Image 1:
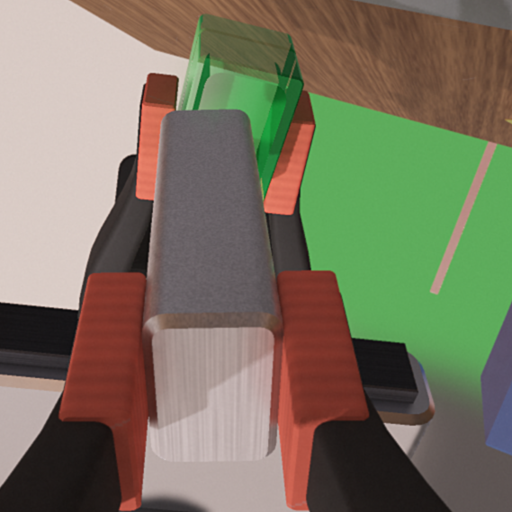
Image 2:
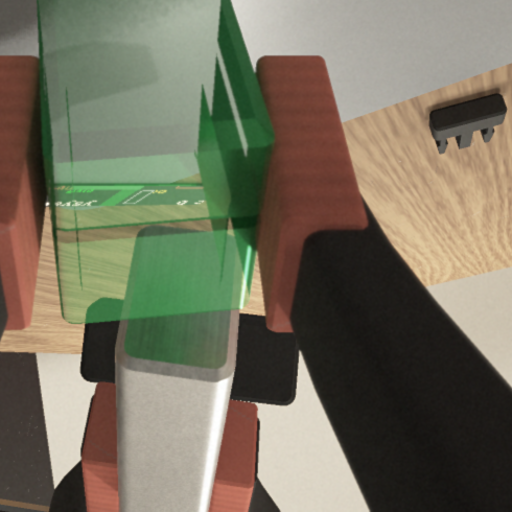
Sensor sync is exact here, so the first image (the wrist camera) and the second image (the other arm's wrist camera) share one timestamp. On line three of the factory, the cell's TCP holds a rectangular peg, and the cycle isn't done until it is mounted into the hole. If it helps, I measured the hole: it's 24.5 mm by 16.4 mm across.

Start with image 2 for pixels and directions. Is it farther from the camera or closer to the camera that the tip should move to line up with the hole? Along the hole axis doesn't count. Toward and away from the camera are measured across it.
closer

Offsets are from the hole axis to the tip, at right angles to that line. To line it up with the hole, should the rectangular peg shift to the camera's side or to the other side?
the camera's side

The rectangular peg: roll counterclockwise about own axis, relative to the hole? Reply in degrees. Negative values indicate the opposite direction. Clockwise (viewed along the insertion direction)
+14.8

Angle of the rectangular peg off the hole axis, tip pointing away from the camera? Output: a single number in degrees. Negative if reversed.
-1.9

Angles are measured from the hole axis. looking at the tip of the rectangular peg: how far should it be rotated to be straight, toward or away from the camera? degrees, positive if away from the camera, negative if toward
+1.9°

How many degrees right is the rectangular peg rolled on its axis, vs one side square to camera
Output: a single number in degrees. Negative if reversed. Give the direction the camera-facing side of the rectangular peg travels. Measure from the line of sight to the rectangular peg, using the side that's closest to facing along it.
-2.3

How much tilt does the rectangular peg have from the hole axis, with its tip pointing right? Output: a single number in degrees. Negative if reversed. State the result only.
+0.6

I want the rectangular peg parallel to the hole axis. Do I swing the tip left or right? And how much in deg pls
0.6° left
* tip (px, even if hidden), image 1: (206, 169)
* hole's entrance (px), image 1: (233, 136)
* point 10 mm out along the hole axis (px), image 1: (234, 159)
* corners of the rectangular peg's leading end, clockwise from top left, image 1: (167, 114), (243, 112), (241, 220), (172, 221)
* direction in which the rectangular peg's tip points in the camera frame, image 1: [0.01, -0.60, 0.80]
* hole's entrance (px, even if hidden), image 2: (142, 217)
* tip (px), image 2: (182, 292)
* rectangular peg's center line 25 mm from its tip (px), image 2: (175, 380)
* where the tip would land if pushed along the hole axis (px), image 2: (187, 215)
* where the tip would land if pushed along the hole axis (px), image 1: (206, 131)

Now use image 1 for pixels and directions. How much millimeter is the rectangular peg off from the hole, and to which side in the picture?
5 mm to the left

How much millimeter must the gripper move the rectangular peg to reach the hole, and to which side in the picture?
5 mm to the right
